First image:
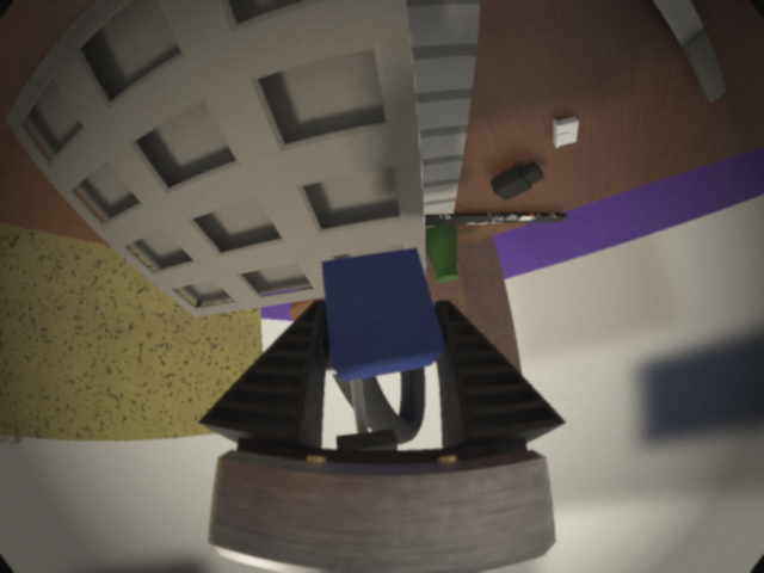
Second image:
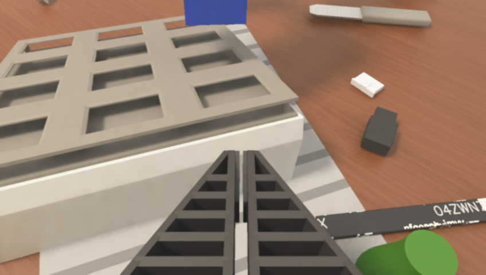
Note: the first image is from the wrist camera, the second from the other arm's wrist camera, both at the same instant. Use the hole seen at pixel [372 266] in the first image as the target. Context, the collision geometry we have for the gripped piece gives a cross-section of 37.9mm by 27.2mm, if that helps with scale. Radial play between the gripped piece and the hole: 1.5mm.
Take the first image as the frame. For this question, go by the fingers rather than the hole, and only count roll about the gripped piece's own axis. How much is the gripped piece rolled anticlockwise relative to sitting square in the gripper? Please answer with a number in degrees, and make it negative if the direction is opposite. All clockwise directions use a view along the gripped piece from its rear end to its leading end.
-1.0
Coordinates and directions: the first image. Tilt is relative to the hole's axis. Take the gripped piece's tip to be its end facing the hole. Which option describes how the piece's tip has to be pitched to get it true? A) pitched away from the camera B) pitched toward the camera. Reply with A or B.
A
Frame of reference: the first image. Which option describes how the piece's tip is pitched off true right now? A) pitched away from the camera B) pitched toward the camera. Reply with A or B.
B
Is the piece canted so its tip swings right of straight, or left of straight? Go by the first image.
Left
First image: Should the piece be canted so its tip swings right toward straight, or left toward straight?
Right
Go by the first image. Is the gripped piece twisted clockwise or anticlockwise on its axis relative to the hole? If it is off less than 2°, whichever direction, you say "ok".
clockwise
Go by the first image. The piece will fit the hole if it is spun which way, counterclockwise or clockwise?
counterclockwise
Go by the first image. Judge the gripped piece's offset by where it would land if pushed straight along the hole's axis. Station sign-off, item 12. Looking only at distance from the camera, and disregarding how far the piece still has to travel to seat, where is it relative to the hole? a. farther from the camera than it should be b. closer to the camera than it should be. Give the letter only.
b
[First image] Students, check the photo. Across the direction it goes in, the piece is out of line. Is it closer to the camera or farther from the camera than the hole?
Closer
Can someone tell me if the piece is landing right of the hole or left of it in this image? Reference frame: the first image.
It's landing left of it.
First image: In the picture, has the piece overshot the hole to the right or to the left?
It has overshot to the left.
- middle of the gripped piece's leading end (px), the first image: (370, 272)
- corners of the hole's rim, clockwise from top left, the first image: (333, 257), (404, 245), (407, 274), (346, 284)
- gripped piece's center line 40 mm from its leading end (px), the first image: (387, 363)
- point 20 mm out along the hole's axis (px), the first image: (375, 294)
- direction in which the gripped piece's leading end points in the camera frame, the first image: [-0.18, -0.87, 0.46]
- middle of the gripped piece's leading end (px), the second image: (214, 17)
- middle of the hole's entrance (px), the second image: (230, 88)
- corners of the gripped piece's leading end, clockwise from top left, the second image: (184, 11), (239, 10), (246, 24), (185, 25)
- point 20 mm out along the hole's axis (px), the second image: (227, 57)
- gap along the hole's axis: 32.2 mm
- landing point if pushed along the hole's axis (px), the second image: (219, 63)
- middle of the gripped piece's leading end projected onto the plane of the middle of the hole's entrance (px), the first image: (365, 219)
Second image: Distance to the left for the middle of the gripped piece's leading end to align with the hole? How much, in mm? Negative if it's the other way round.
-5.9
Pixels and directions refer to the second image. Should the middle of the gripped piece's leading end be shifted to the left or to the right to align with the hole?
right
